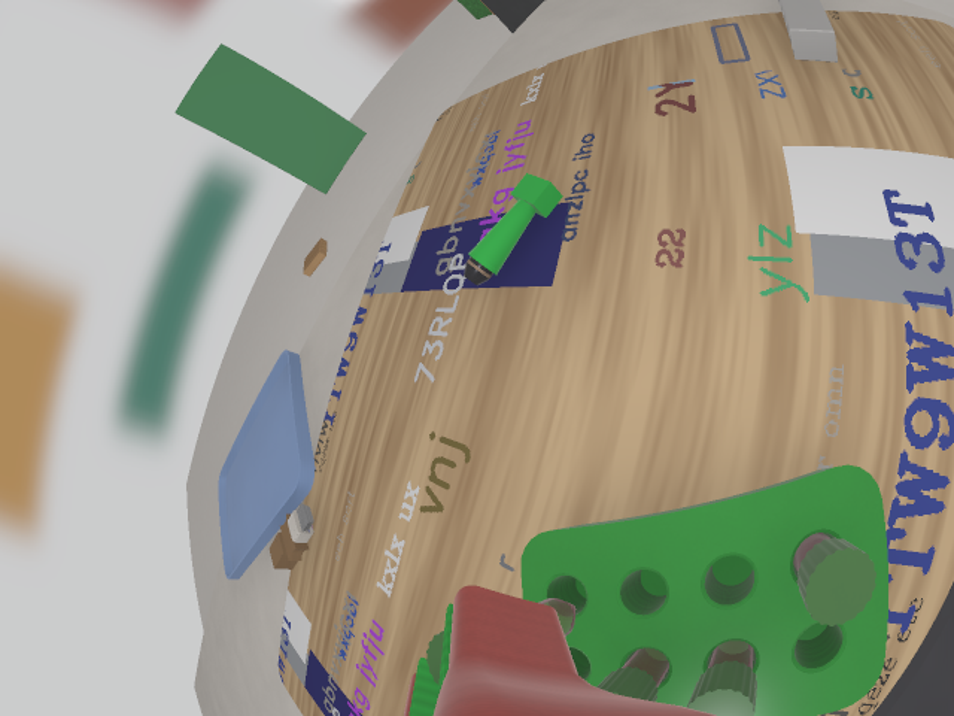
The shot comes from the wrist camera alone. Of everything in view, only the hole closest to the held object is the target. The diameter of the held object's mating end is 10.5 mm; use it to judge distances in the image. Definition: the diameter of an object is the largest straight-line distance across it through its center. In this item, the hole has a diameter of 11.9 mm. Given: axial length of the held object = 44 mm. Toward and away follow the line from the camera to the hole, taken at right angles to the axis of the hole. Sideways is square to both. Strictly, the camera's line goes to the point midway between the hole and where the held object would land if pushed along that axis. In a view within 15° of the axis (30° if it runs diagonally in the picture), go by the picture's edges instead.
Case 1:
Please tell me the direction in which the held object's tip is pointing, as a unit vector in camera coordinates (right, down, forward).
[0.61, 0.31, 0.73]
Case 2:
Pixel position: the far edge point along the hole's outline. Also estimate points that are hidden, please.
[547, 605]
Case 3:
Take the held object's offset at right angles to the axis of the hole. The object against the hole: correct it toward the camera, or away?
away
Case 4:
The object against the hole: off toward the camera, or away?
toward the camera
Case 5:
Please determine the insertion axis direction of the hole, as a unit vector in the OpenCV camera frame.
[0.64, 0.29, 0.71]
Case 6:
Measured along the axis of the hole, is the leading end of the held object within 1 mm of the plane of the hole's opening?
no
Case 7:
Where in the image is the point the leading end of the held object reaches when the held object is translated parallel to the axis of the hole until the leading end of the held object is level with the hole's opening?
[577, 605]
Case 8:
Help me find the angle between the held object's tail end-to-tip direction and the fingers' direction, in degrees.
43.6°
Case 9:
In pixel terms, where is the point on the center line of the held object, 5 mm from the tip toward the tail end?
[562, 613]
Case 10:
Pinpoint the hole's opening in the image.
[564, 597]
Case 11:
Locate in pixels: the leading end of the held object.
[571, 608]
